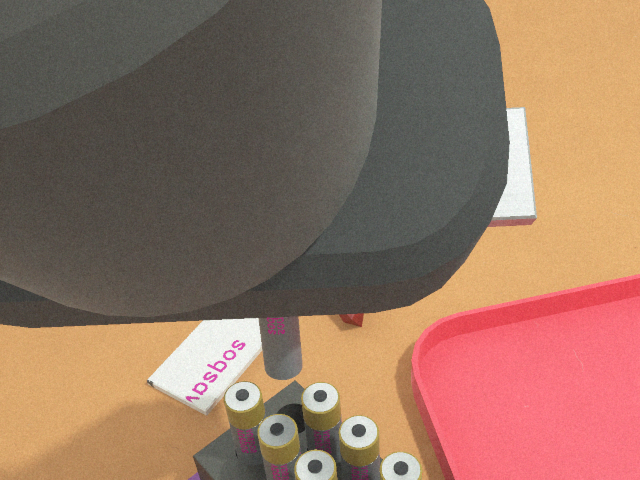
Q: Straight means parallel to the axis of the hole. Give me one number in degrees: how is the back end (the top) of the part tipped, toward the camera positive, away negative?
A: -7°
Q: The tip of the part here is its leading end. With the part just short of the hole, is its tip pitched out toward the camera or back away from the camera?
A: Out toward the camera
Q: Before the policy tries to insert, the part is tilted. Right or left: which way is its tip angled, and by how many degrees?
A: Left, 2 degrees
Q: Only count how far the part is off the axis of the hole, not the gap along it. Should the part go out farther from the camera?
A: Yes
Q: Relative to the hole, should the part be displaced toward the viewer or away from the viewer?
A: Away from the viewer
